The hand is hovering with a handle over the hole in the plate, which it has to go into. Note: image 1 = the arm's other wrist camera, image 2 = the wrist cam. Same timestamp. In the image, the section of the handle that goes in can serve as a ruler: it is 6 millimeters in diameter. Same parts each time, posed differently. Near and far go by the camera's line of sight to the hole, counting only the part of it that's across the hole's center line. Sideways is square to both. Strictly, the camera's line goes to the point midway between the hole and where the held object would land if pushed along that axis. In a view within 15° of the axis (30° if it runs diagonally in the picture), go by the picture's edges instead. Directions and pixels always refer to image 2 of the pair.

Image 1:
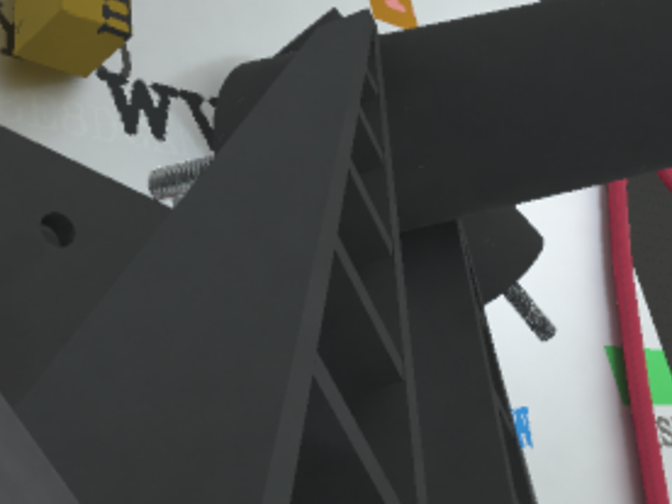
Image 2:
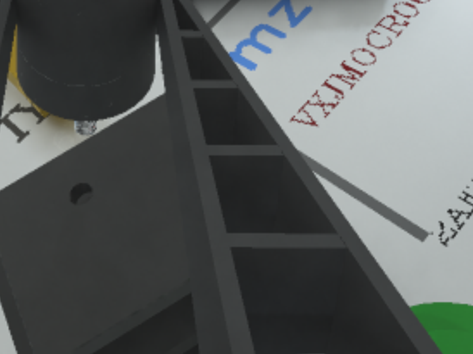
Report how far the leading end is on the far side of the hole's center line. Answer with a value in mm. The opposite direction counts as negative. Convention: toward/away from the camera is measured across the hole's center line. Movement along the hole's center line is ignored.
6.2
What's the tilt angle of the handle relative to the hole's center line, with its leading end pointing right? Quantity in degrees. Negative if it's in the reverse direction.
-19
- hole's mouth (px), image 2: (80, 193)

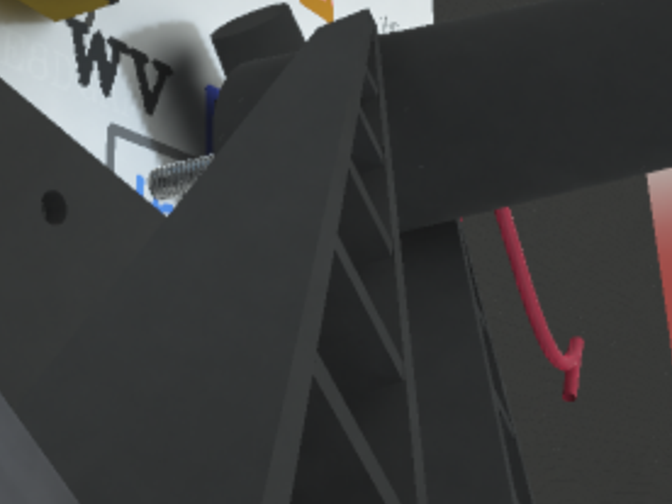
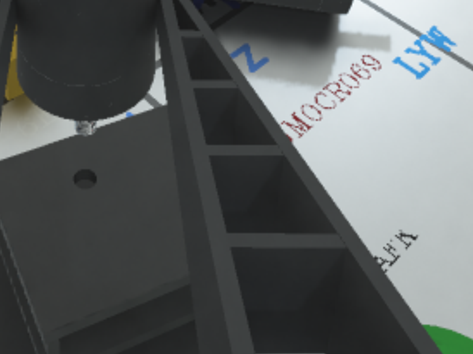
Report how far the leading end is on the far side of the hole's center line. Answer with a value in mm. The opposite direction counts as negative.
0.0
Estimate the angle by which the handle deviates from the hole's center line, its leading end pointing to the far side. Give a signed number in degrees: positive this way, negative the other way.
0
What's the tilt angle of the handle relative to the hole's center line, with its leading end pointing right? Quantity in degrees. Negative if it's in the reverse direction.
0
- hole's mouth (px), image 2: (85, 178)

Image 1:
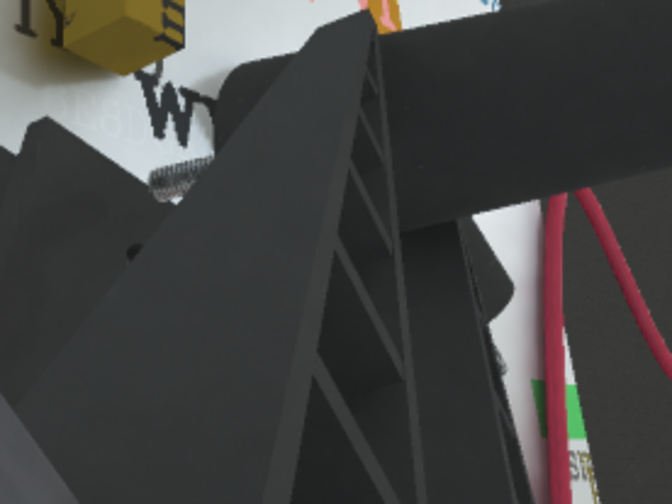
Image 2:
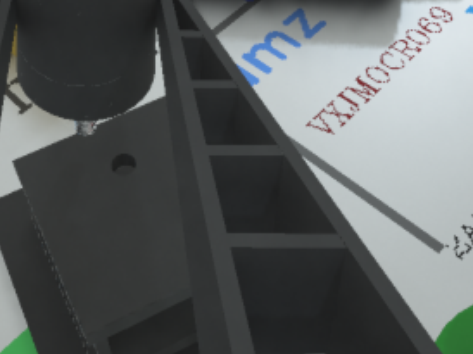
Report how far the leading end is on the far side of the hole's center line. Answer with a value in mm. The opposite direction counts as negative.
8.9
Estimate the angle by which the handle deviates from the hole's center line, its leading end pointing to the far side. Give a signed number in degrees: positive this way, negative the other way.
2
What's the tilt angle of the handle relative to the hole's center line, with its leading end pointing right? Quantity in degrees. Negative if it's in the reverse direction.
-8
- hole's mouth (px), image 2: (123, 164)

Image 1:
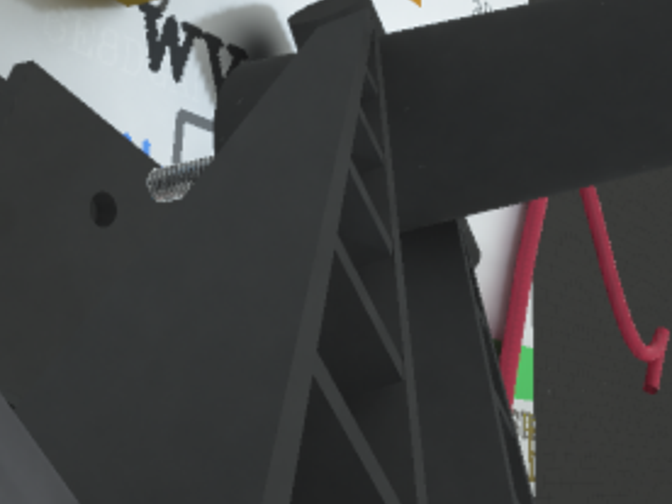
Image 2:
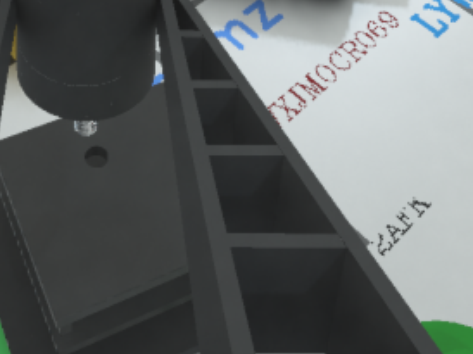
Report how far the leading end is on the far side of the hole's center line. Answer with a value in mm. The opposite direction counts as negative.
0.4
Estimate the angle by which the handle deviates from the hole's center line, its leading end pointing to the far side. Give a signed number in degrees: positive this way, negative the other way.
-7
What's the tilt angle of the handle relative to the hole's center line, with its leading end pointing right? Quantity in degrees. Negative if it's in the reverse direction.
0
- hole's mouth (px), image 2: (96, 156)

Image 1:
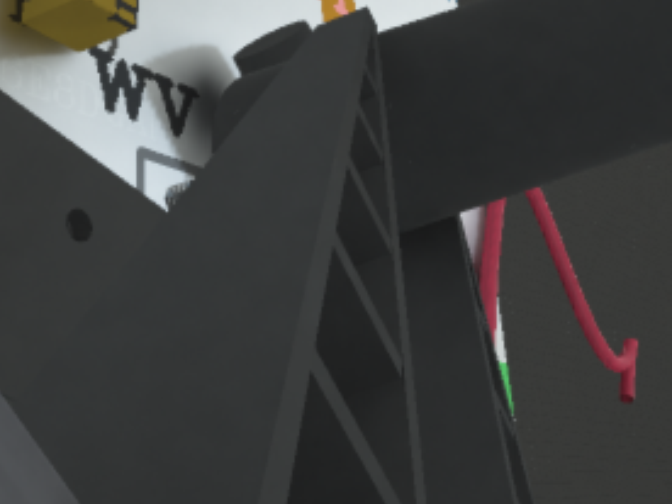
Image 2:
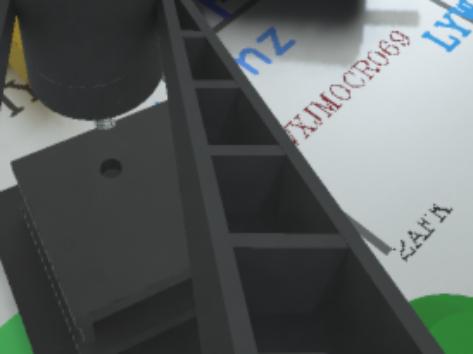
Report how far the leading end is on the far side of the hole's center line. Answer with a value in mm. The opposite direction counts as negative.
-3.0
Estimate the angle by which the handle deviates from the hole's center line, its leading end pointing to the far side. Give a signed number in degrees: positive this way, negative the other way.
2
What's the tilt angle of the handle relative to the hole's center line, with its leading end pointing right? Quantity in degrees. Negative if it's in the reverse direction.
2
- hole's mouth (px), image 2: (111, 168)
